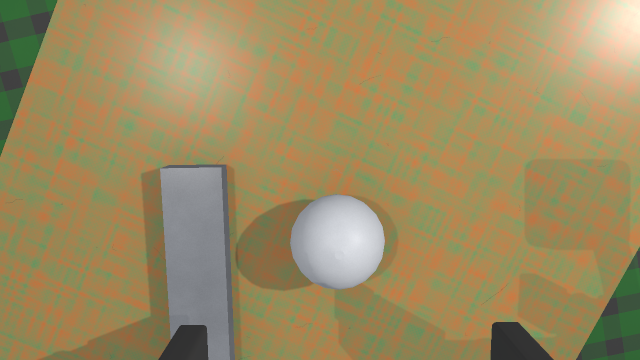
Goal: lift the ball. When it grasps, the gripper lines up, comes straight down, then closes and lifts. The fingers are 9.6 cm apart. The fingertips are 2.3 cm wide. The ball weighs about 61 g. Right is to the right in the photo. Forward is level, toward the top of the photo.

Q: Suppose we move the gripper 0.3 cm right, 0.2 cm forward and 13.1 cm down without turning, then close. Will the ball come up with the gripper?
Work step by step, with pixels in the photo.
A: Open fingertips: (260, 247) and (418, 246)
Their height above the table: 3.5 cm
Way in: clear.
The fingers overlap it by 2.3 cm from their tips.
Width at the pads: 5.6 cm
Once gripped, the pads press on it about 10° from head-on.
Weight: about 61 g
Center of mass: (337, 241), 0.2 cm horizontally from the middle of where it's gripped
The pads can hold that.
Answer: Yes.
